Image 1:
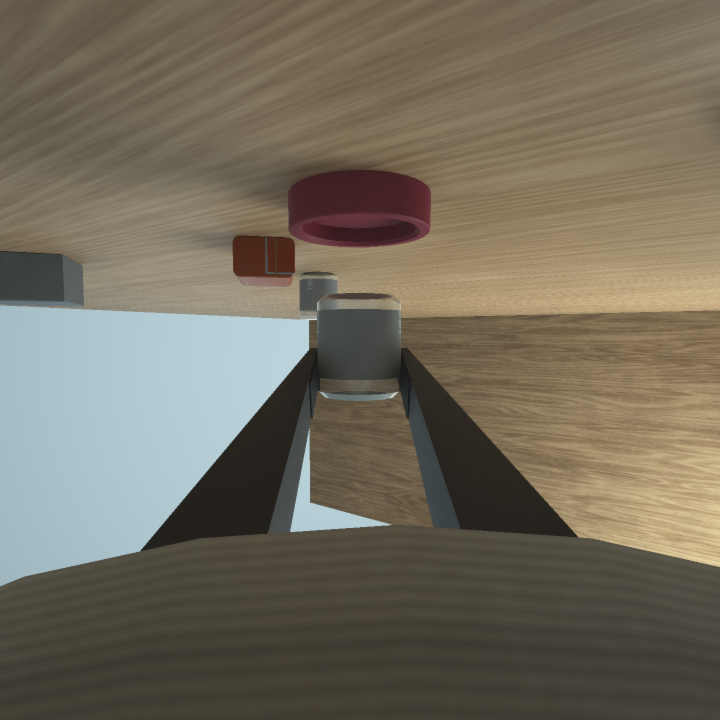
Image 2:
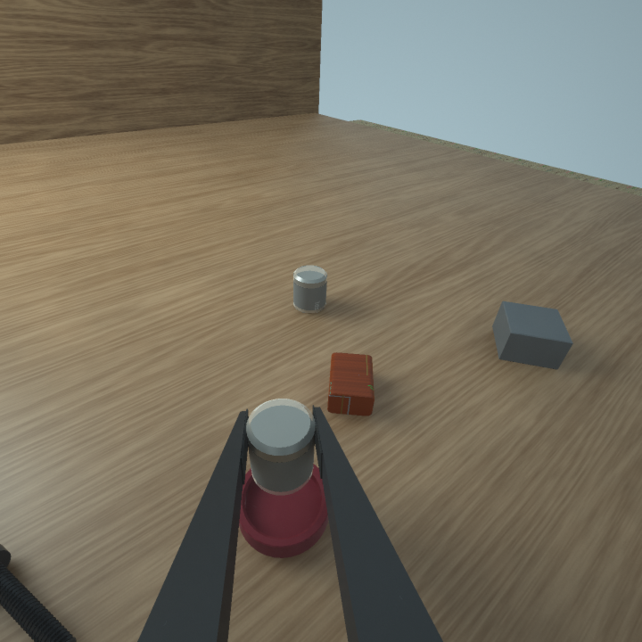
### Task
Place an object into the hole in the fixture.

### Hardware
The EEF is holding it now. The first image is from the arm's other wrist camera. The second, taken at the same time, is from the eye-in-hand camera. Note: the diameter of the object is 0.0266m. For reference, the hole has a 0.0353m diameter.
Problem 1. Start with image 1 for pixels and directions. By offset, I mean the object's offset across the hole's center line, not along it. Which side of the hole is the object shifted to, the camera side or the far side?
The far side, 2 mm.
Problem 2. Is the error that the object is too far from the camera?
Yes
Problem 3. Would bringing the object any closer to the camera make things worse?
No
